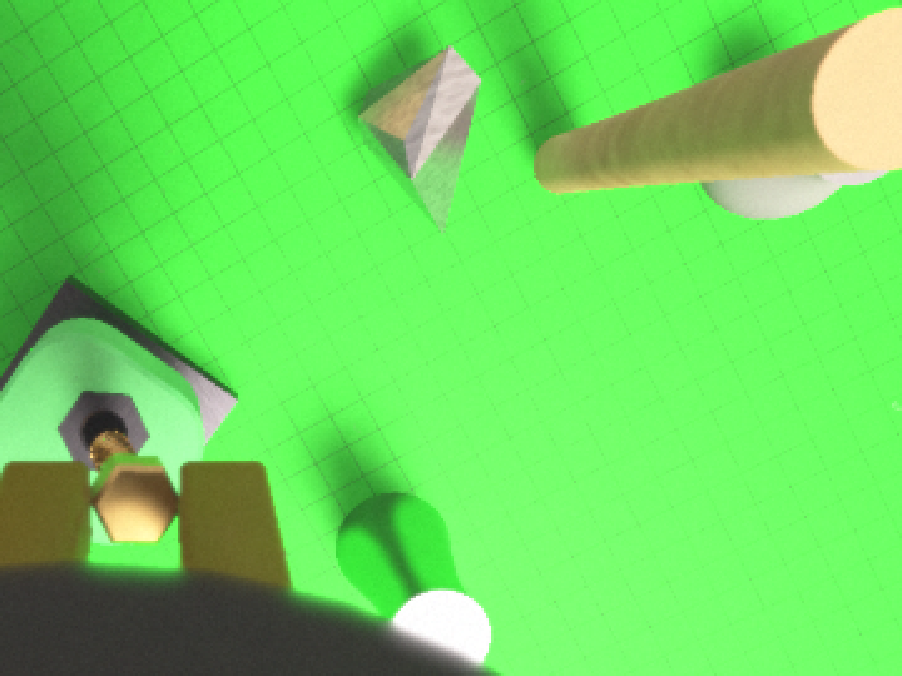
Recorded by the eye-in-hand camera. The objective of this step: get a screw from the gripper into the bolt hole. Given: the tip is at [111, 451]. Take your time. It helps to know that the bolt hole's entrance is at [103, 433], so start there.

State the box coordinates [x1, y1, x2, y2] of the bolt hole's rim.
[82, 412, 124, 453]
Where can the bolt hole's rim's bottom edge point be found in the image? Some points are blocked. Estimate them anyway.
[103, 453]
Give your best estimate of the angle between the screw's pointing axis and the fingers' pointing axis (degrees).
14 degrees
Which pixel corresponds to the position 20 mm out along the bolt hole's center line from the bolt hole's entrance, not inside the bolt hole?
[96, 460]
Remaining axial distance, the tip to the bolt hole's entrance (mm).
Can't tell exactly when looking along the axis: about 9 to 28 mm. A side view would settle it.
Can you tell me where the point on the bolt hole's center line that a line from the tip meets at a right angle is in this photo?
[99, 449]
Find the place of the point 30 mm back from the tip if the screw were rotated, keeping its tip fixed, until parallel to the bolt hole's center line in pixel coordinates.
[100, 502]
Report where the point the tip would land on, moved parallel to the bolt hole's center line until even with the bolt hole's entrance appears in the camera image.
[114, 434]
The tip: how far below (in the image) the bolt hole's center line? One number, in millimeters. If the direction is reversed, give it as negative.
+0.4
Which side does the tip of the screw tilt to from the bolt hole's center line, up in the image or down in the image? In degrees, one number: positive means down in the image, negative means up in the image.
+1
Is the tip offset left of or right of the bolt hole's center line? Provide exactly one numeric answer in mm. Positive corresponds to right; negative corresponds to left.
+2.2
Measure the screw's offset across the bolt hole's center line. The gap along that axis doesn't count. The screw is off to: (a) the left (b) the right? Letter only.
b
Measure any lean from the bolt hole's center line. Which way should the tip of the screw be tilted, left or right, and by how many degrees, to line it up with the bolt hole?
Right, 10 degrees
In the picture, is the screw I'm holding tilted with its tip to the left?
Yes
